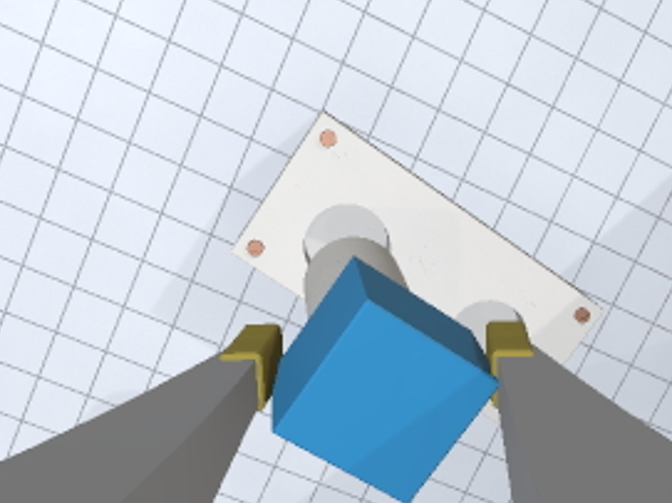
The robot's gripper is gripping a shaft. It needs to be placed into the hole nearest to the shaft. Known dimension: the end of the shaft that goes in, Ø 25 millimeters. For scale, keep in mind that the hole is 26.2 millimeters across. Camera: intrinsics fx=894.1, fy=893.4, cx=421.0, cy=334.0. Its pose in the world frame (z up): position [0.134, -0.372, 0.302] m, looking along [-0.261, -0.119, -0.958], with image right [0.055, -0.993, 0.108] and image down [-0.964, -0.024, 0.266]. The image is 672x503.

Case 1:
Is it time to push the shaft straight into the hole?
No. Tilt the shaft's rear end 3° to the left and 6° toward the top of the picture, pivoting on its tip. Move the shaft 1.6 mm toward the top of the picture. Then slide it straight in.
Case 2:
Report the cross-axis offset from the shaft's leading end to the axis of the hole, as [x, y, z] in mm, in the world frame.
[1.5, 0.1, 0.0]
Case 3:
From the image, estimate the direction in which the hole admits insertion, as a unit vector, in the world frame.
[0.00, 0.00, -1.00]
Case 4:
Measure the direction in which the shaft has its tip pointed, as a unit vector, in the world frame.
[0.10, 0.06, -0.99]
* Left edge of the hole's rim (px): (303, 247)
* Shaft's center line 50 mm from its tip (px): (374, 357)
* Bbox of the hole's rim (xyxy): [303, 203, 390, 289]
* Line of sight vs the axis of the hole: 10°
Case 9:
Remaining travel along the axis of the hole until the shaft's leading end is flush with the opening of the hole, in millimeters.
Can't tell exactly from nearly end-on: probably 24 to 52 mm. A side view would help.
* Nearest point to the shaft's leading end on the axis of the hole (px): (352, 276)
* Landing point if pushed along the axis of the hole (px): (347, 252)
